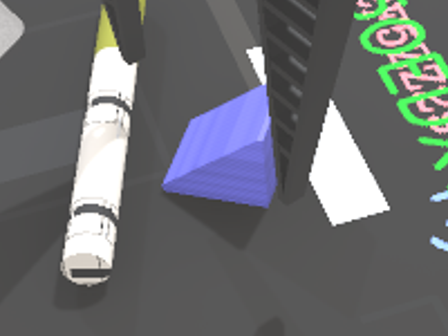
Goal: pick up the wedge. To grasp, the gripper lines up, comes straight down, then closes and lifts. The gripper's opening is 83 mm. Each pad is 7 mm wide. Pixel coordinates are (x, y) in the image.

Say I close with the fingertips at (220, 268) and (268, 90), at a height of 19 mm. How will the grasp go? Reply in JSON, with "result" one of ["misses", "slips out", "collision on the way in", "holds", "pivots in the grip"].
{"result": "holds"}
